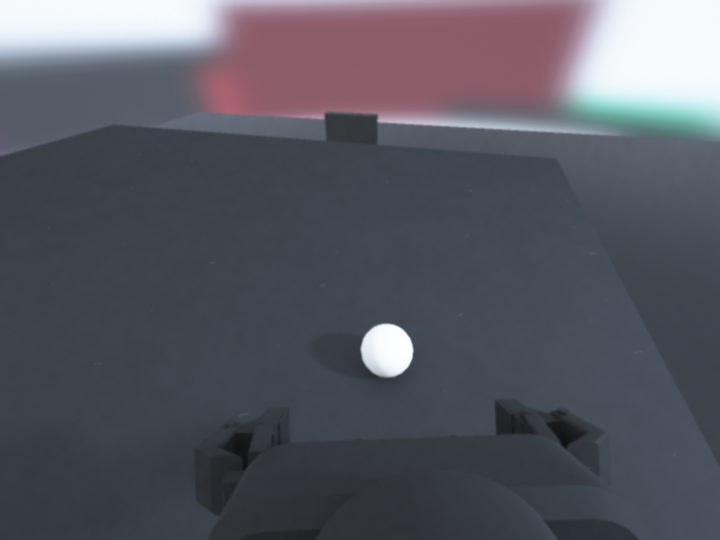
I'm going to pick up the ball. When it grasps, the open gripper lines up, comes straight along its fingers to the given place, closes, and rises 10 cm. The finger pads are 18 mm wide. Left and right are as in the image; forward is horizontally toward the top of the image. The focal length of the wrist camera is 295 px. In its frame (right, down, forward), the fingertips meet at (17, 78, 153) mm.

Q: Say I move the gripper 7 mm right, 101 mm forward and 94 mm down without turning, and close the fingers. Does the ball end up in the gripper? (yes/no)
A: yes

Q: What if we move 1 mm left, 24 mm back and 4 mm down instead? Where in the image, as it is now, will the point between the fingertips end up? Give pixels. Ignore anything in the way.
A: (395, 476)

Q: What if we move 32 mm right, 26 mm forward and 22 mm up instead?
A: (449, 352)

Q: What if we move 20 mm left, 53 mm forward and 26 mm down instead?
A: (356, 361)

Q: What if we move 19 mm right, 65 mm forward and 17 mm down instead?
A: (409, 337)
